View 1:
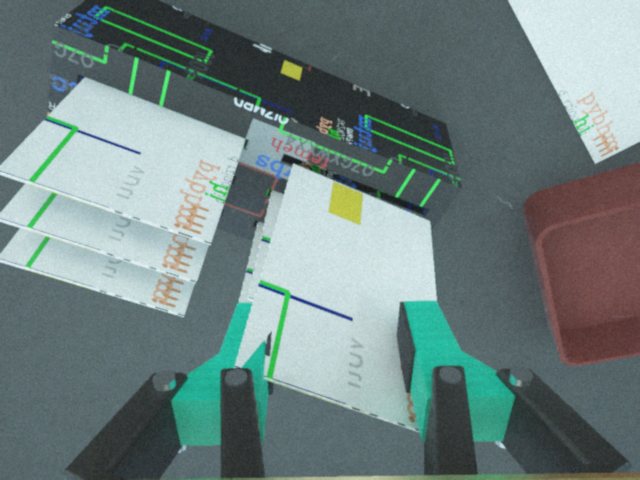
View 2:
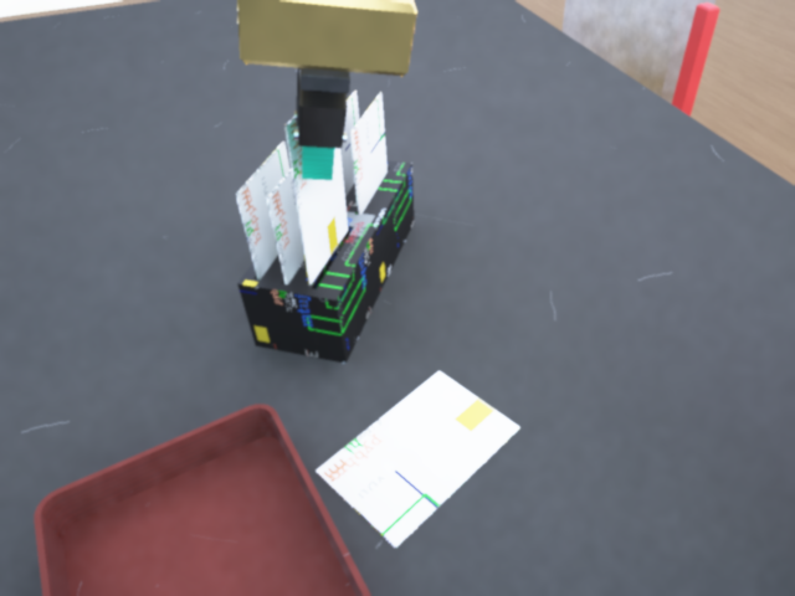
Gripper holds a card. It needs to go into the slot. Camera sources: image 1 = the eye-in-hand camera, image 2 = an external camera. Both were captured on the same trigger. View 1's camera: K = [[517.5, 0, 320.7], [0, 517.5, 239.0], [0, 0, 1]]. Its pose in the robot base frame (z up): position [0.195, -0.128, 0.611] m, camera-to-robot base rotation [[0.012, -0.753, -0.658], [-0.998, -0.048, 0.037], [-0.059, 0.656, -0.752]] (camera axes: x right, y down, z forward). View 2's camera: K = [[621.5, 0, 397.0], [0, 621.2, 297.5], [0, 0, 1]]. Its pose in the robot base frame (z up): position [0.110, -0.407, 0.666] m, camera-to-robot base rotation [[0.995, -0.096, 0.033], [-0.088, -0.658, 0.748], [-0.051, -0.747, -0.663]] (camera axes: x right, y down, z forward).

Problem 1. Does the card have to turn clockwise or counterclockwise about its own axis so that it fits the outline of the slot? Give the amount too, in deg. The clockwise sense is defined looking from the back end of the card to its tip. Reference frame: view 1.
0°
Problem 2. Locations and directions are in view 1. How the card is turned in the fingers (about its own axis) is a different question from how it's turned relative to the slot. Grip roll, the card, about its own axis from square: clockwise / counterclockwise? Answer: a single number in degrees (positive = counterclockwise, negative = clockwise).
-23
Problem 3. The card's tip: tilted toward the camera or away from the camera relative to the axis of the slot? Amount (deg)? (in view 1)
1° away
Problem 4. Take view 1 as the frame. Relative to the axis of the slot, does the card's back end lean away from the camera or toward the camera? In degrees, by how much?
1° toward
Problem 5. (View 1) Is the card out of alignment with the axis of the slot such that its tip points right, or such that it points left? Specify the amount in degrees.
3° right
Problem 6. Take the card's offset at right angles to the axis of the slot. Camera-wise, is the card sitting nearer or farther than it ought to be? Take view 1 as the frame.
farther
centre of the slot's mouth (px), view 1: [356, 186]
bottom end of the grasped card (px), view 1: [362, 193]
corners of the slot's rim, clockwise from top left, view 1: [284, 155], [428, 210], [423, 216], [281, 162]
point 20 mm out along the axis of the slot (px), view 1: [356, 222]
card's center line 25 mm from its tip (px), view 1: [359, 238]
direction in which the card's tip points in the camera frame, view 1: [0.11, -0.64, 0.76]
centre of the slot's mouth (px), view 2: [333, 255]
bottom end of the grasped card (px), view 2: [329, 256]
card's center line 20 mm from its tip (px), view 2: [325, 224]
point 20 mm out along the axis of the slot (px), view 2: [328, 225]
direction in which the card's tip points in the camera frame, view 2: [0.03, 0.78, 0.62]
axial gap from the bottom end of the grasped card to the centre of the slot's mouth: 2 mm
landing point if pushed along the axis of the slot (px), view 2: [329, 258]
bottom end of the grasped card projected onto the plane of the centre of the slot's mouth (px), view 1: [362, 191]
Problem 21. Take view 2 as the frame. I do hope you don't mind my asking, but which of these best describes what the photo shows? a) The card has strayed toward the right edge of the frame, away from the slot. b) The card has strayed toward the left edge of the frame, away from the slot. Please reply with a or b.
b
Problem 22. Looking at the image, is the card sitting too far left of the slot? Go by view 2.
Yes
